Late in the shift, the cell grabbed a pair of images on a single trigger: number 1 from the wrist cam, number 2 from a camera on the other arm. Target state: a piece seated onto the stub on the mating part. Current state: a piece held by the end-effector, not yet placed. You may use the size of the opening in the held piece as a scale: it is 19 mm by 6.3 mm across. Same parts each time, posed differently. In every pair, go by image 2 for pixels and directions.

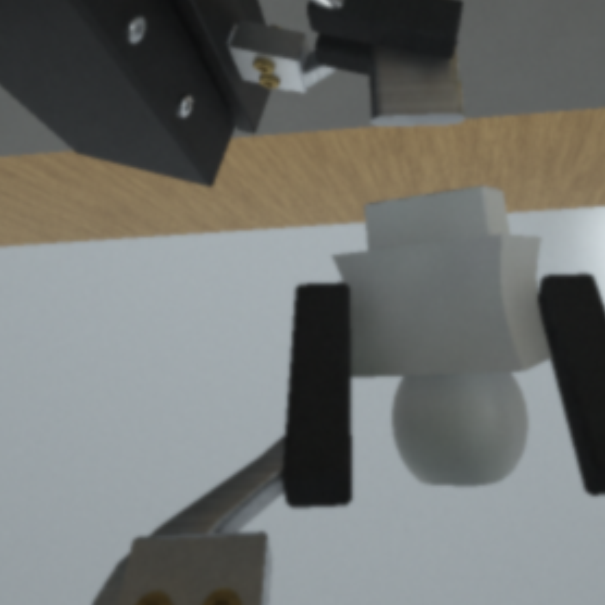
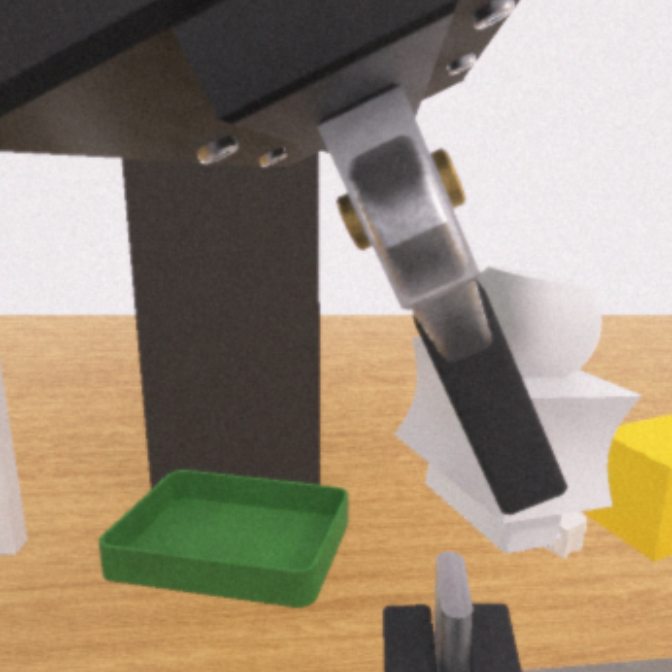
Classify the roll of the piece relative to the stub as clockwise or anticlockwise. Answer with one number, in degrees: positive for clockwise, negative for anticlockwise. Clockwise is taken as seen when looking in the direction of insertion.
-29
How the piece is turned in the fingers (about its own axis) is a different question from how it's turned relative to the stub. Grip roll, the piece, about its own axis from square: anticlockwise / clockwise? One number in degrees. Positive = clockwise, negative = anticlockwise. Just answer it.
-29
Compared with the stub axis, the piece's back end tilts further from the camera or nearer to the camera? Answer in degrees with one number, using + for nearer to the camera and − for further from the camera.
-4
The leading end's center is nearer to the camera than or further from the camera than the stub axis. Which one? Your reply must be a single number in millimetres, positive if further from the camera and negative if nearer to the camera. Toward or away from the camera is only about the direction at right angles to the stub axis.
2.9
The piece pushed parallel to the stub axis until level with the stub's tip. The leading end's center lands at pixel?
(481, 574)
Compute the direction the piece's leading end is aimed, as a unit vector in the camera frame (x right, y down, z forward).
[-0.16, 0.96, 0.22]
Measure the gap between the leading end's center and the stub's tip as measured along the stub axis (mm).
12.8

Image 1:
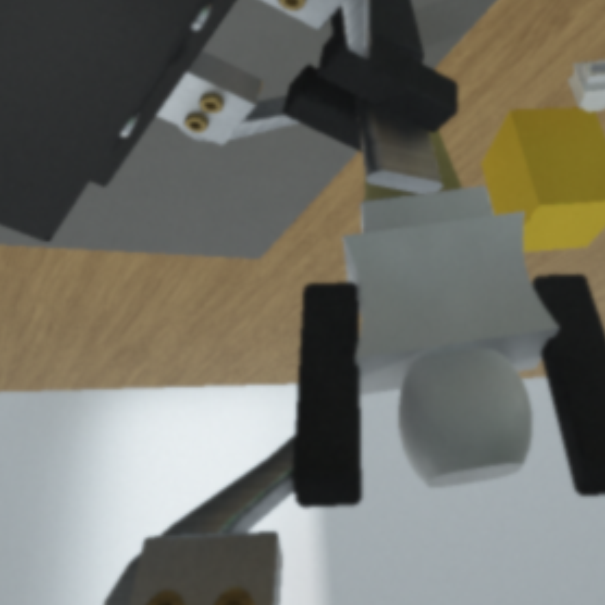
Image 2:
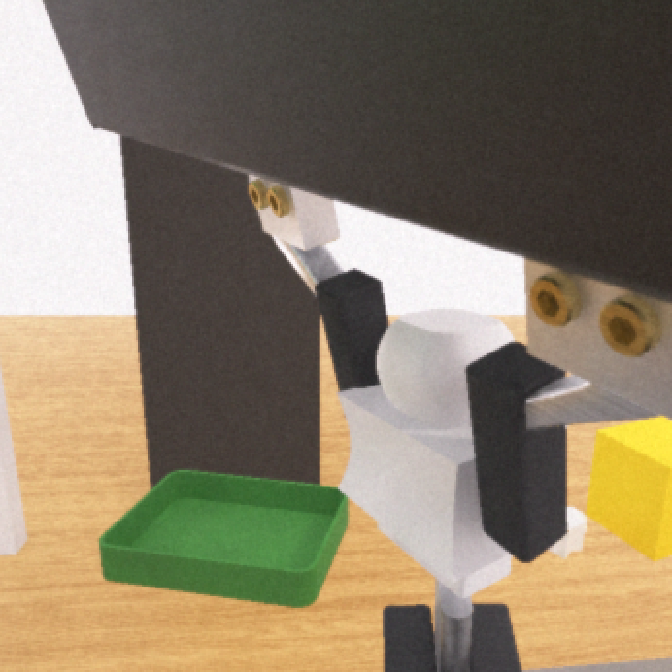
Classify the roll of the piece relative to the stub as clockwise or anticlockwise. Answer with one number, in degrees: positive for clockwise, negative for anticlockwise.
-36
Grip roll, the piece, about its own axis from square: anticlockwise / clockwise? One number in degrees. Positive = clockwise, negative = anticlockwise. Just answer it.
-1
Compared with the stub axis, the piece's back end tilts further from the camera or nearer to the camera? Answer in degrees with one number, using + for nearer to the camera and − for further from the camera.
1
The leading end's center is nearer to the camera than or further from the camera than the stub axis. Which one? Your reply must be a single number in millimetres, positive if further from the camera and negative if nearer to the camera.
0.8
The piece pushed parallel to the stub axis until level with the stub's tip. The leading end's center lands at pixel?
(438, 578)
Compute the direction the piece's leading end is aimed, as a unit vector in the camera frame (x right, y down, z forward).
[-0.01, 0.96, 0.29]
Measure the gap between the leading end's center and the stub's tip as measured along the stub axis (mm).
5.8
